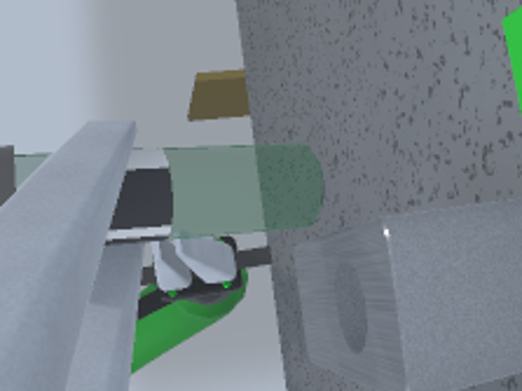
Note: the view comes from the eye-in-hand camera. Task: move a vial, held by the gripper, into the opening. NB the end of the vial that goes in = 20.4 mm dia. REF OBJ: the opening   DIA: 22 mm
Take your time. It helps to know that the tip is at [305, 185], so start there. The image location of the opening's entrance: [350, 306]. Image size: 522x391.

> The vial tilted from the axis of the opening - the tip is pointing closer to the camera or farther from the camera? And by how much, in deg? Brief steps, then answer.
If it were straight, the vial would be seen about 75° from end-on
It's seen about 62° from end-on
Its rear end leans 75 - 62 = 13° closer to the camera, so its tip points farther from the camera
Answer: 13° farther
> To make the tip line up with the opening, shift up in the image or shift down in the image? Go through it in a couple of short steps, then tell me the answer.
Tip at [305, 185], opening at [350, 306]
Gap along the axis ≈ 4.3 mm
Pushed straight in, it lands at [322, 183]
Its miss has a component of 126.2 px up in the image
Scale that way ≈ 4.22 px/mm
Offset = 126.2 / 4.22 = 29.9 mm
Answer: down
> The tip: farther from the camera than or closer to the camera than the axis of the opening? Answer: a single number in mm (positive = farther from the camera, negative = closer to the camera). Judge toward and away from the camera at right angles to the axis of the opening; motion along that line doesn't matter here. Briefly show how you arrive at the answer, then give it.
Tip at [305, 185], opening at [350, 306]
Gap along the axis ≈ 4.3 mm
Pushed straight in, it lands at [322, 183]
Its miss has a component of 11.3 px farther from the camera
Scale that way ≈ 1.24 px/mm
Offset = 11.3 / 1.24 = 9.1 mm
Answer: 9.1
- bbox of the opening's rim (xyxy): [335, 260, 367, 353]
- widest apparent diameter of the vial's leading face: 75 px
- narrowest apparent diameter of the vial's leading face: 35 px
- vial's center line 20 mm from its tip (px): [228, 190]
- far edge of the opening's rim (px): [336, 304]
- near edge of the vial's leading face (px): [323, 179]
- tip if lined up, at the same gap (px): [332, 309]
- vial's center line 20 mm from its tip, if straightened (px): [224, 194]
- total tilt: 14°
